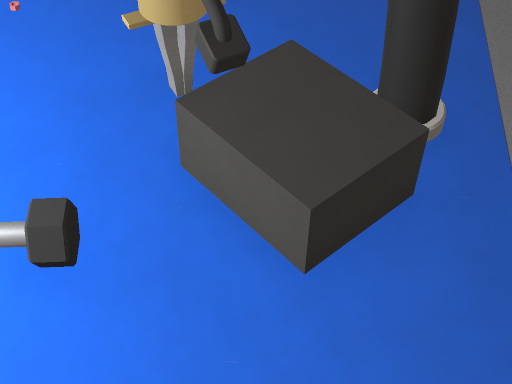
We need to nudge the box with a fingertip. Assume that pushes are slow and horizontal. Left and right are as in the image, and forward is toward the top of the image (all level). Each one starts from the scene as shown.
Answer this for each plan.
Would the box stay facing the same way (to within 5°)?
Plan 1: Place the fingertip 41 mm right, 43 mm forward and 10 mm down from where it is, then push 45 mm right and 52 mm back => Yes
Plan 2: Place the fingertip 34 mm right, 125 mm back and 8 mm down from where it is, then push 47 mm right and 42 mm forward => Yes
